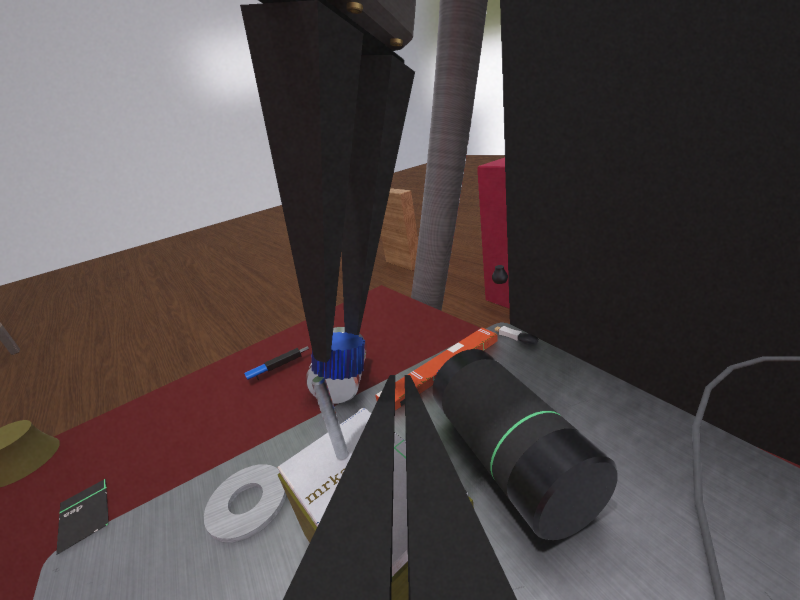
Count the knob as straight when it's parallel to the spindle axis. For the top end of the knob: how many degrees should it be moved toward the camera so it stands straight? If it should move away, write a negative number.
+8°

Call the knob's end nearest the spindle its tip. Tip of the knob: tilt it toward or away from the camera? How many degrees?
Away, 8°

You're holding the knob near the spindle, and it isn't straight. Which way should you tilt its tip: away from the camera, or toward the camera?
away

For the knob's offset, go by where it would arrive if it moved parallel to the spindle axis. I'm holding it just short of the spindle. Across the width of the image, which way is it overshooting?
To the right.

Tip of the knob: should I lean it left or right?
Right.

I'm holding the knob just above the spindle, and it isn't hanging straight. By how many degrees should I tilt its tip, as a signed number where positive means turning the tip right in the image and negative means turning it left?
17°

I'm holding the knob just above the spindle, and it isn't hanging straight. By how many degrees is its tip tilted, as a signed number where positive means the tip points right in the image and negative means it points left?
-17°
